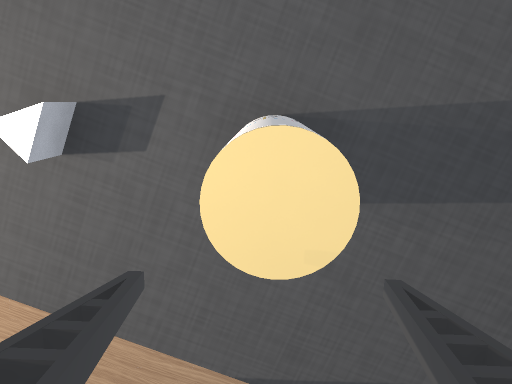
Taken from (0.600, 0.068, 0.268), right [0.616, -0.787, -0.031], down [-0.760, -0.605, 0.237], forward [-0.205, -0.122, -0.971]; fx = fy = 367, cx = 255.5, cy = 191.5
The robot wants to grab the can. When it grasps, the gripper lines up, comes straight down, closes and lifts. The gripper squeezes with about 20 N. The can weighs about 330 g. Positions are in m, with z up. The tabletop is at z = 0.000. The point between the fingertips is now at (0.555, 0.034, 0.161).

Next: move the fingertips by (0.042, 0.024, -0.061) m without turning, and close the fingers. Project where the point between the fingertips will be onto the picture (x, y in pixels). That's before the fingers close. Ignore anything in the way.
(280, 121)

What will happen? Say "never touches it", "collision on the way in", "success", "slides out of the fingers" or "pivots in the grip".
slides out of the fingers

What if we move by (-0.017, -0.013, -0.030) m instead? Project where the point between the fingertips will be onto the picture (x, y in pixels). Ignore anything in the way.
(263, 295)
